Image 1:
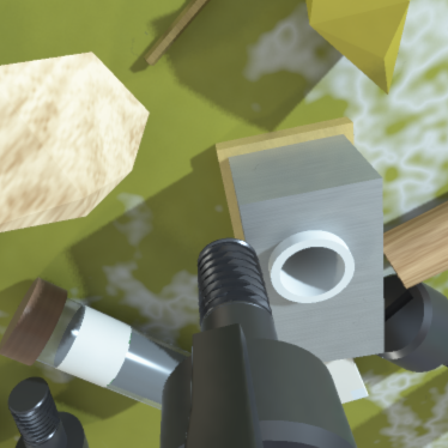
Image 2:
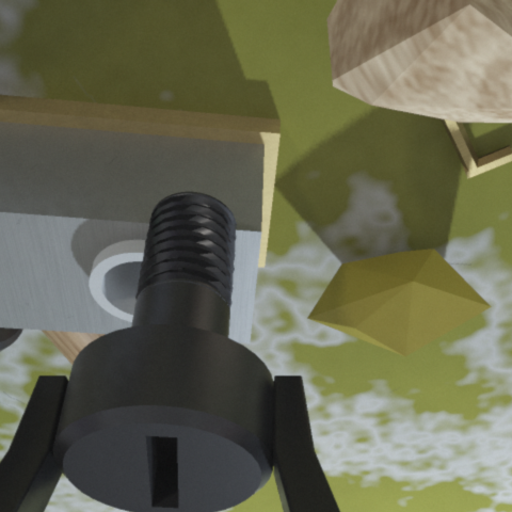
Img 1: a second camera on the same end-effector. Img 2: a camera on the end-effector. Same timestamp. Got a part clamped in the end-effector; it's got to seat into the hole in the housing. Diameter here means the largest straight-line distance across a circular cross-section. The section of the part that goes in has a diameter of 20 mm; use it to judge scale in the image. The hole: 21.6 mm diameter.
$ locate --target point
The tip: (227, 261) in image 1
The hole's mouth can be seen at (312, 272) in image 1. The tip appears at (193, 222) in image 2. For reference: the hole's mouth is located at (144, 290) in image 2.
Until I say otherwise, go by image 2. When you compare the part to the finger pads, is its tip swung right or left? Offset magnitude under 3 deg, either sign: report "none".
none
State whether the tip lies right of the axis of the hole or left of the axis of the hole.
Right
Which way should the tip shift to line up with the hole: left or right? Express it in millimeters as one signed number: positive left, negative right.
9.3
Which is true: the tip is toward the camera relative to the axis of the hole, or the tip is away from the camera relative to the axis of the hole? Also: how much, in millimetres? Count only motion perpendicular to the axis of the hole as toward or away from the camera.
Toward, 27.9 mm
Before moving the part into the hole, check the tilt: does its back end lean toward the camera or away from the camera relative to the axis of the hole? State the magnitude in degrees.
0 deg
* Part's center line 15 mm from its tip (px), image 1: (232, 295)
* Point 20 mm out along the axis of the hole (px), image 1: (332, 320)
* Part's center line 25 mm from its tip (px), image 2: (183, 305)
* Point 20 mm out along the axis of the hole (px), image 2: (133, 353)
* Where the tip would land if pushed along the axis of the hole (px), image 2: (194, 217)
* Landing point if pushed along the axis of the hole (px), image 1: (226, 257)
